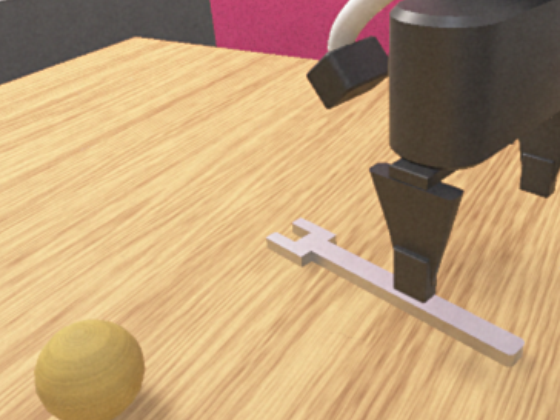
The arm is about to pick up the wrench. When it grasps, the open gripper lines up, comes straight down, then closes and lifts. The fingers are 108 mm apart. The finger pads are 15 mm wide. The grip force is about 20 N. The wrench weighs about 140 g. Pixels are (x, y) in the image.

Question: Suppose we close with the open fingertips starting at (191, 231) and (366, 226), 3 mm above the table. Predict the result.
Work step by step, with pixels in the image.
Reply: Way in: clear.
The fingers overlap it by 5 mm from their tips.
They only catch its edge, so the first finger pushes it aside.
Answer: A finger catches its edge, and pushes it aside.
